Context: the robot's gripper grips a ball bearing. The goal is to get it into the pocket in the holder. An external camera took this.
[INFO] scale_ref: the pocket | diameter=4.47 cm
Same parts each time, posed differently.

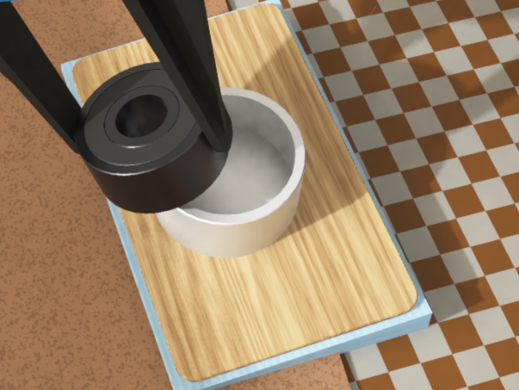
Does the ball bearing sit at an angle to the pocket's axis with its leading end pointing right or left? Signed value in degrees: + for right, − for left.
16
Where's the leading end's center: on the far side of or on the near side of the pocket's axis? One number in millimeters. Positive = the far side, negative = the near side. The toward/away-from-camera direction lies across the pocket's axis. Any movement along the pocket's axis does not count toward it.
-4.7
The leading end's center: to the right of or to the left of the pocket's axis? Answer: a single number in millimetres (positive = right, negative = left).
-20.8
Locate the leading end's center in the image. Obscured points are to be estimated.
[161, 156]
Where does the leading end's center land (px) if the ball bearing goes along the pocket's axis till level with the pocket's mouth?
[162, 167]

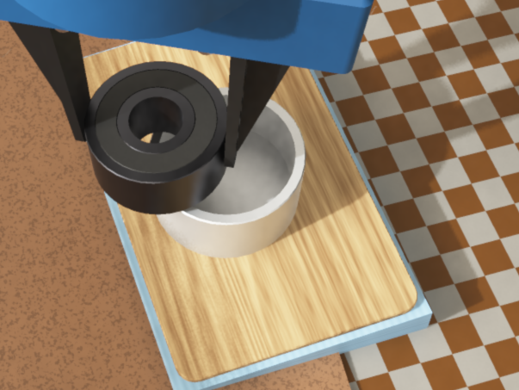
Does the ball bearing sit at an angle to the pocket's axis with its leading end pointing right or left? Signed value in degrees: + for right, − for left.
1
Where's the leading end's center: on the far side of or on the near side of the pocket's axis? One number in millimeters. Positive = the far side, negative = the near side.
-1.9
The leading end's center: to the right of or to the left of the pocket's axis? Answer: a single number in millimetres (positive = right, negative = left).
-21.5
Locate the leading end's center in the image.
[159, 154]
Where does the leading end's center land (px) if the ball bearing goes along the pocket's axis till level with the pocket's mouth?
[160, 159]

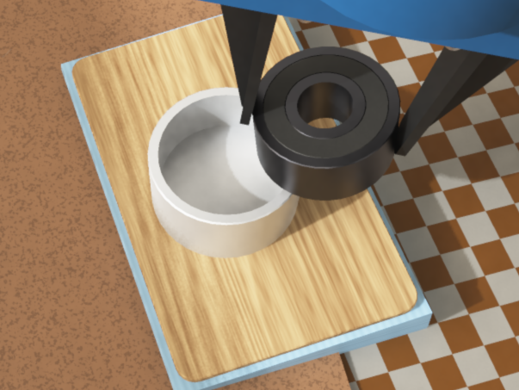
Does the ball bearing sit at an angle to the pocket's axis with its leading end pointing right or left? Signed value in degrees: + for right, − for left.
6
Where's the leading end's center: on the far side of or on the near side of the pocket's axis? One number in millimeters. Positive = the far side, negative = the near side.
7.6
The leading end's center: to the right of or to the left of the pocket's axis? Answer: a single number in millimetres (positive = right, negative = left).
30.8
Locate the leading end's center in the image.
[325, 140]
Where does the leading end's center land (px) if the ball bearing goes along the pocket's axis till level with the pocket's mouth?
[324, 144]

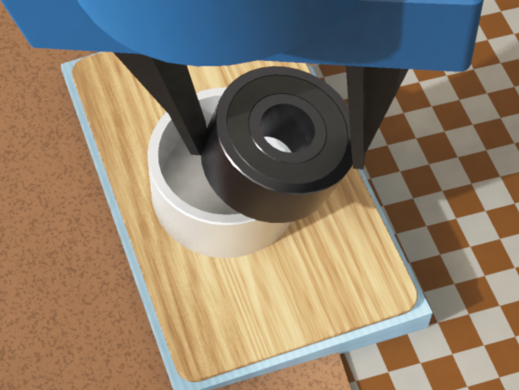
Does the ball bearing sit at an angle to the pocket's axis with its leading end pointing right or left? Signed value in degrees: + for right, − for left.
-13
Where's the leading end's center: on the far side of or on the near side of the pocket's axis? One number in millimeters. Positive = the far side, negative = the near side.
-4.2
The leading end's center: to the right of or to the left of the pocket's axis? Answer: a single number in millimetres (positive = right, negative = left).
13.7
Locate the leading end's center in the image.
[268, 159]
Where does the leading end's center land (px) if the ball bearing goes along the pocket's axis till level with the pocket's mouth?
[267, 167]

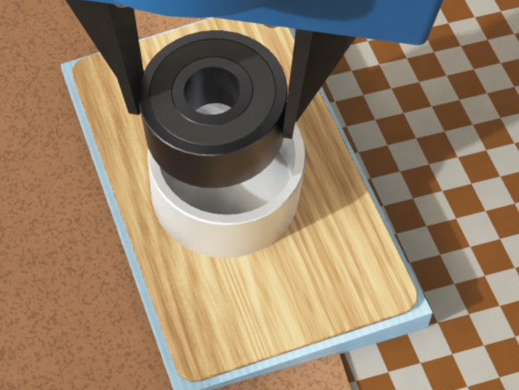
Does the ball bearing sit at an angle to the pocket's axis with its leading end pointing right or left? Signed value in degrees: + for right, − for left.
3
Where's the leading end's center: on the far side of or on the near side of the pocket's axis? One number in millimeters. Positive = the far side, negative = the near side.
2.3
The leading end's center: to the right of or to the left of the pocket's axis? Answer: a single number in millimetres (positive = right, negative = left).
-4.0
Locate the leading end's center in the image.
[214, 125]
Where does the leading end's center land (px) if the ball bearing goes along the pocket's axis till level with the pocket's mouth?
[214, 146]

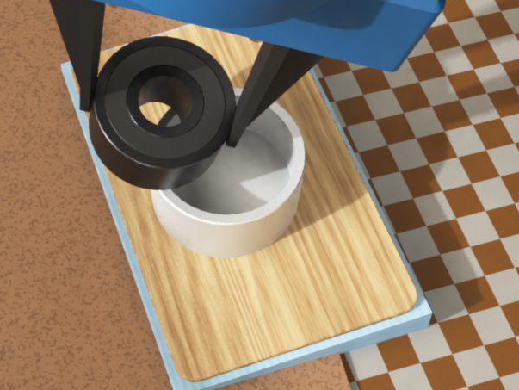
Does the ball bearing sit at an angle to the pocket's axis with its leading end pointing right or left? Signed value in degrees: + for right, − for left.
-11
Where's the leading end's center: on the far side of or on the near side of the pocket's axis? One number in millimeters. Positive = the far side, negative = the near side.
7.9
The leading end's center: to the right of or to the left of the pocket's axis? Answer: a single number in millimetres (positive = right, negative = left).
-22.7
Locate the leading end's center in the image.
[156, 125]
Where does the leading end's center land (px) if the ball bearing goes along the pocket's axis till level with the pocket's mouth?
[156, 134]

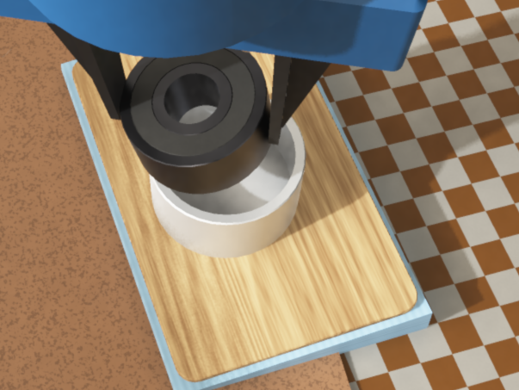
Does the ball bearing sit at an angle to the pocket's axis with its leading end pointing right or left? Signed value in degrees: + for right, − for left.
9
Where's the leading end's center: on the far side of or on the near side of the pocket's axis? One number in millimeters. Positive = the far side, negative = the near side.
0.4
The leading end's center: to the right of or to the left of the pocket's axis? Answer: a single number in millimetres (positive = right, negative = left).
-7.5
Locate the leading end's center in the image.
[203, 129]
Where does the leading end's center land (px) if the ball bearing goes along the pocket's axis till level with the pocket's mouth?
[203, 151]

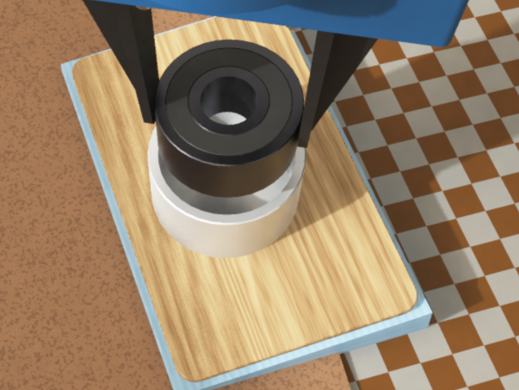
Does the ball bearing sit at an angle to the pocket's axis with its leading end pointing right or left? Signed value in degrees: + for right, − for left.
0
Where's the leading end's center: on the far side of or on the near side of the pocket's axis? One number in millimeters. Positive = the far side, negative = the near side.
0.0
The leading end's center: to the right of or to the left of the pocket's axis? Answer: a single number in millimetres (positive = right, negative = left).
0.0
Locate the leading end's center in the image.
[227, 134]
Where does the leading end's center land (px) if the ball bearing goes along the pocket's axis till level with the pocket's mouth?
[226, 153]
